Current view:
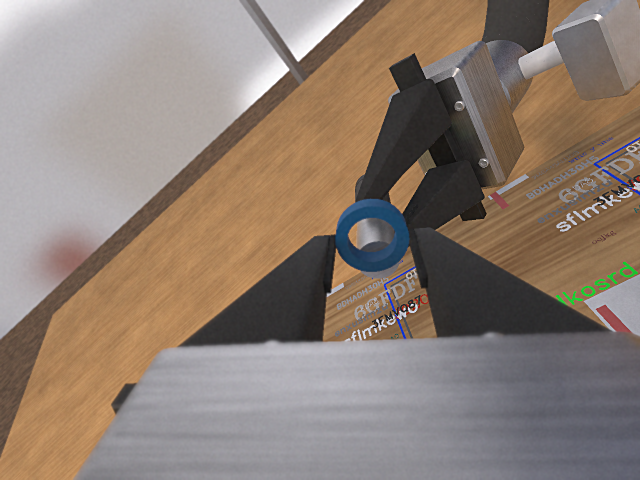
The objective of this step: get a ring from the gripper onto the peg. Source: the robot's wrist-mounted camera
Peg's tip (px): (378, 260)
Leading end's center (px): (371, 231)
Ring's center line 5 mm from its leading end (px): (371, 237)
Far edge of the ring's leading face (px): (373, 261)
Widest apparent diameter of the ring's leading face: 70 px
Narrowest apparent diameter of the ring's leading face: 63 px
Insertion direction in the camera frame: [0.08, -0.45, 0.89]
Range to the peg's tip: 14.8 cm
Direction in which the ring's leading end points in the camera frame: [0.08, -0.45, 0.89]
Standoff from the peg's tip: 1.9 mm
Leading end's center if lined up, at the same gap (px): (378, 262)
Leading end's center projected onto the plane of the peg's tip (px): (371, 229)
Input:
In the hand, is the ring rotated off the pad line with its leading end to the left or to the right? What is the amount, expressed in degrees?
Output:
0.0 deg
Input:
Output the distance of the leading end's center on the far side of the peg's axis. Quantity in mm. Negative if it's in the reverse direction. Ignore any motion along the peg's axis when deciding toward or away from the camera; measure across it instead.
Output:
-13.3
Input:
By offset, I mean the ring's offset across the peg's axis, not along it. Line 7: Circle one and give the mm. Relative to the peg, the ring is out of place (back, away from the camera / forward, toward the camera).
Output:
Forward, toward the camera, 13.3 mm
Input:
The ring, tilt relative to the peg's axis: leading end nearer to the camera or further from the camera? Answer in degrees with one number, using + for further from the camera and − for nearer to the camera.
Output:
0.0
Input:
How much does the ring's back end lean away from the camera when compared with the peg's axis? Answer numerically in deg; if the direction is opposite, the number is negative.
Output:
0.0
